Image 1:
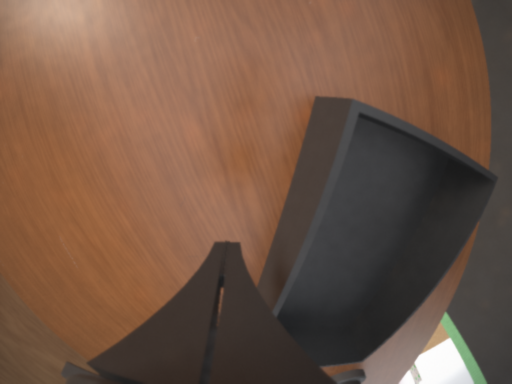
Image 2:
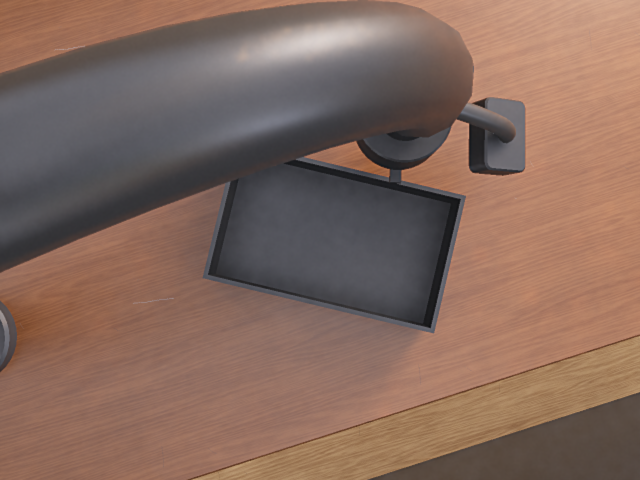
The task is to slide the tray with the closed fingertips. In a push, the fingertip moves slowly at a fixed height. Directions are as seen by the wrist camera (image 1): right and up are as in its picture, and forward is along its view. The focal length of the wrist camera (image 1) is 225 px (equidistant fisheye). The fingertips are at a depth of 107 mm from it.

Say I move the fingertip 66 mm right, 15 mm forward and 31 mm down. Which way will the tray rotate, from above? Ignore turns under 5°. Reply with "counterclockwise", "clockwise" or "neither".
neither

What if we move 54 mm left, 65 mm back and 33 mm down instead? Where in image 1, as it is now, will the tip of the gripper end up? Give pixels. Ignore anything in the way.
(65, 361)

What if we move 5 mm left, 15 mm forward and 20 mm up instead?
(221, 203)

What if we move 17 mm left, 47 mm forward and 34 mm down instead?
(214, 275)

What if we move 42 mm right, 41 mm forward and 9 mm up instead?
(297, 218)

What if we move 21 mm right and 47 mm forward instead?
(266, 231)

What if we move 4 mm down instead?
(228, 255)

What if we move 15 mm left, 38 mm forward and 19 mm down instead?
(213, 259)

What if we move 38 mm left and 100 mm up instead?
(165, 64)
